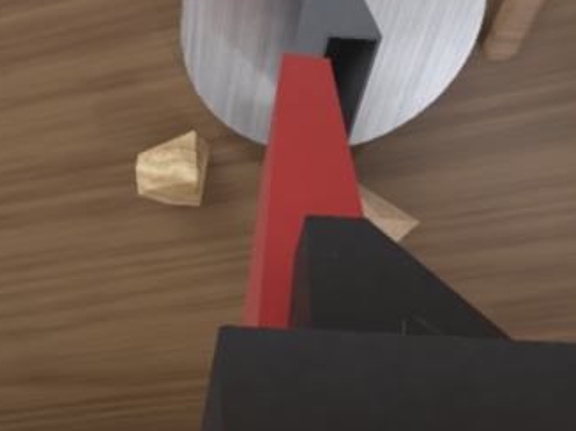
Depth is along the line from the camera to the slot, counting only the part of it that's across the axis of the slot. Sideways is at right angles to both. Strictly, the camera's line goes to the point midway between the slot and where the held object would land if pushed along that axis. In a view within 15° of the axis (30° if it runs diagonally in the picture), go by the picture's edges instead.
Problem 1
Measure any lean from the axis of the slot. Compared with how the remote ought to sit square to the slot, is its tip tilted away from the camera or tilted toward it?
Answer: Away from the camera
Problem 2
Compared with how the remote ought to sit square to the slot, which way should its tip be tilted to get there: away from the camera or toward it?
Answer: Toward it
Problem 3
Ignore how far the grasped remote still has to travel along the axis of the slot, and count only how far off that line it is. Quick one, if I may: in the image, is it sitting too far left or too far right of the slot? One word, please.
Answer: left
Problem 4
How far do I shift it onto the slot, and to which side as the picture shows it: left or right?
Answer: 15 mm to the right
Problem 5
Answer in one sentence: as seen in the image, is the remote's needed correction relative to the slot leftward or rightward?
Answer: Its needed correction is rightward.
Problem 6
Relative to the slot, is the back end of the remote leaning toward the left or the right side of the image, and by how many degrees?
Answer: Toward the left side, 3 degrees
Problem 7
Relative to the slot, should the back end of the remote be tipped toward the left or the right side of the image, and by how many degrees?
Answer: Toward the right side, 3 degrees
